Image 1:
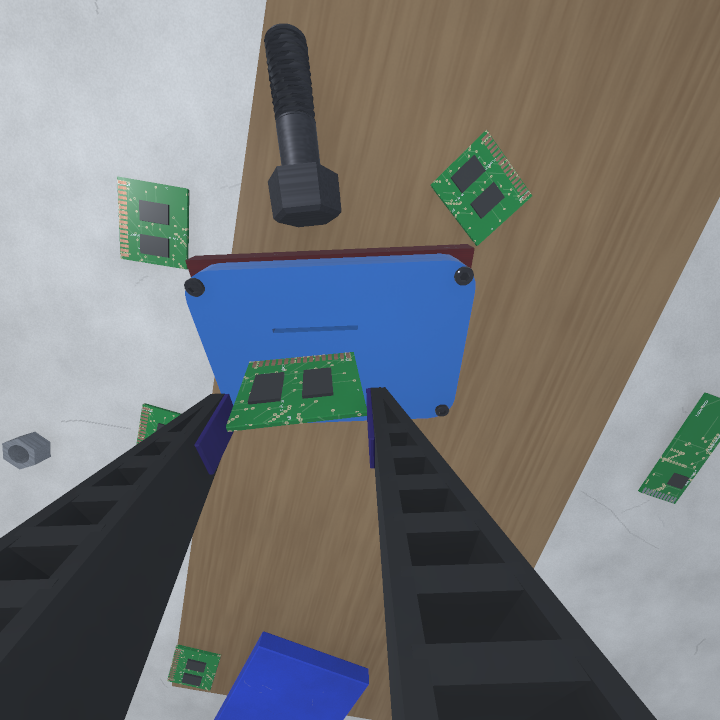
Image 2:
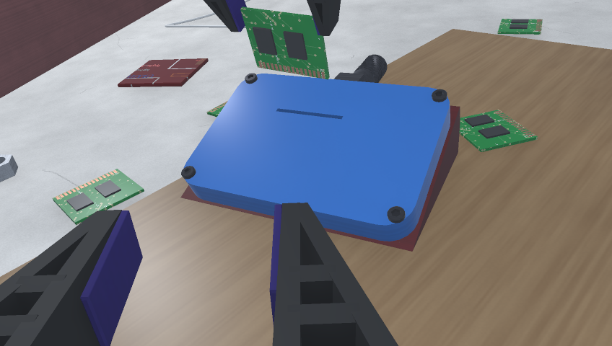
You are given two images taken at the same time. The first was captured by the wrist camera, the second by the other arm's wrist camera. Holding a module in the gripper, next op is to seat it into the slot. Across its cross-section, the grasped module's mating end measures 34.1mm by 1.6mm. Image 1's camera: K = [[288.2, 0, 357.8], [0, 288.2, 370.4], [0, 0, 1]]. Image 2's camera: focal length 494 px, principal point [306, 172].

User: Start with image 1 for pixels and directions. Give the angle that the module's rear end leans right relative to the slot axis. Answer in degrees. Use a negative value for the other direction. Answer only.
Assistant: 6

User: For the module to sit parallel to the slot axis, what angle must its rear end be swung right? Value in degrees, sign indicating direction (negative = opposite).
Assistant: -6

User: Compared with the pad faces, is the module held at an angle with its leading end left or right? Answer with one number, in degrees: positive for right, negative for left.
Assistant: -6

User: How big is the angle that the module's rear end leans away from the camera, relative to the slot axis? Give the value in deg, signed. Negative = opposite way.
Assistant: -2

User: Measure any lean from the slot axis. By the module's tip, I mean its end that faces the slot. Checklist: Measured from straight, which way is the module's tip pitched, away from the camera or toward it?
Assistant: The tip is pitched 2° away from the camera.
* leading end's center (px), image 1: [302, 358]
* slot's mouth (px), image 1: [315, 329]
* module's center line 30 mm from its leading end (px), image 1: [298, 420]
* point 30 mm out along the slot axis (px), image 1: [304, 370]
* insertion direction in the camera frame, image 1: [-0.02, -0.55, 0.83]
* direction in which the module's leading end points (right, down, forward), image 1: [-0.13, -0.54, 0.83]
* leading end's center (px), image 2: [292, 72]
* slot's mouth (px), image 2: [308, 113]
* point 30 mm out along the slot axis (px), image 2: [291, 63]
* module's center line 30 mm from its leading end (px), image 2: [279, 13]
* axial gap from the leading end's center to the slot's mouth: 24 mm
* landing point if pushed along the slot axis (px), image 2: [306, 112]
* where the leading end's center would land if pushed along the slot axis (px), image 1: [311, 327]

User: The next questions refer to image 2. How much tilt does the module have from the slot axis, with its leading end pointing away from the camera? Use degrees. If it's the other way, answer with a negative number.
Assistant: 4

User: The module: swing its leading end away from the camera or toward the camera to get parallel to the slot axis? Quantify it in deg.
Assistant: toward, 4°
